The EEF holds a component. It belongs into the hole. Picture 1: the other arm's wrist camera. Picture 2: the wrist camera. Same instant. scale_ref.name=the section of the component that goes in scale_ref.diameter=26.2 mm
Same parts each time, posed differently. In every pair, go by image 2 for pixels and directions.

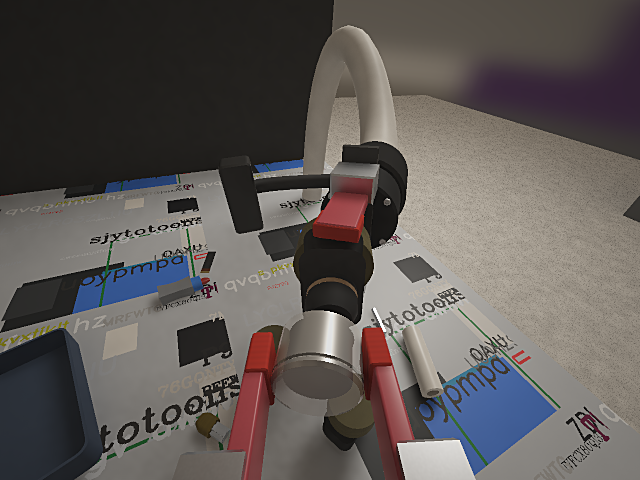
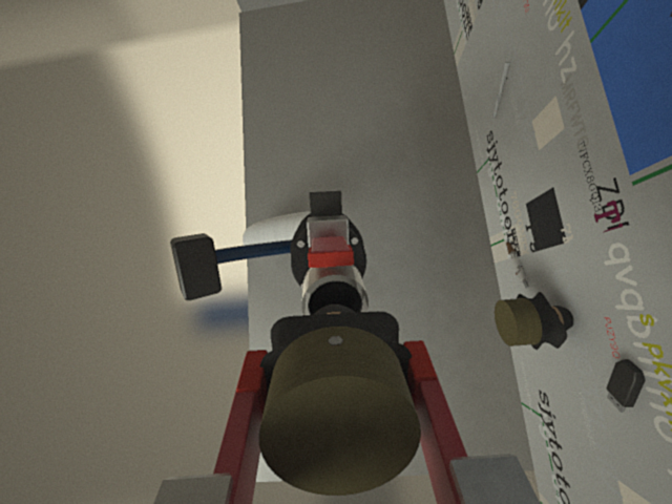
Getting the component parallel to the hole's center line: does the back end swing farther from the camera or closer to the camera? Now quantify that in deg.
Farther, 1°
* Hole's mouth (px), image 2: [335, 305]
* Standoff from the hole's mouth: 10.1 mm

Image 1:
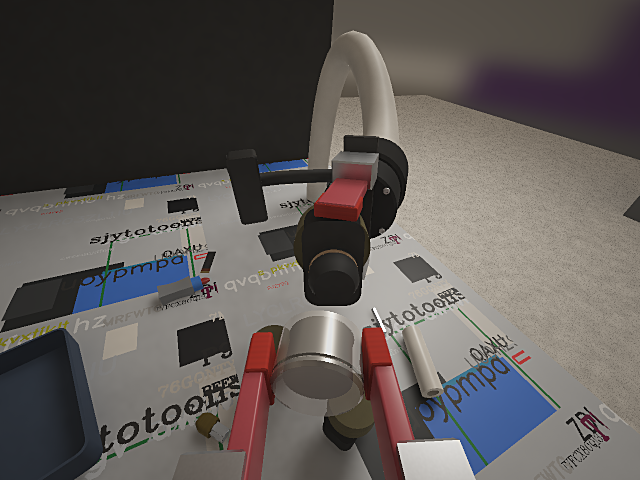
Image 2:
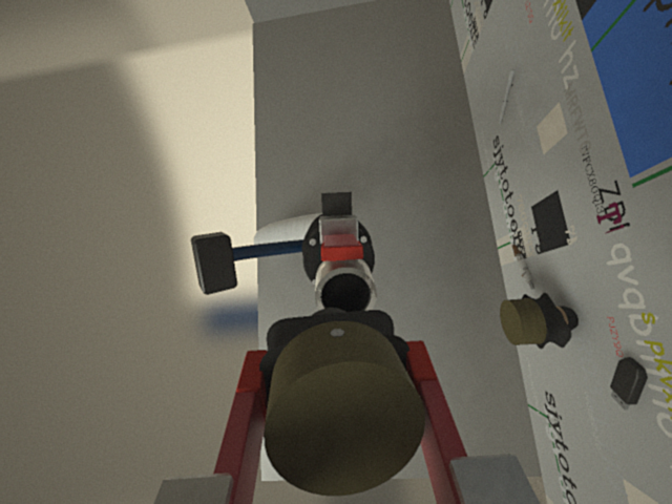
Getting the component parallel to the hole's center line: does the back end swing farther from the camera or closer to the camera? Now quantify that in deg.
Farther, 5°
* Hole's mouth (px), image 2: [345, 296]
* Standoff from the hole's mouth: 22.2 mm
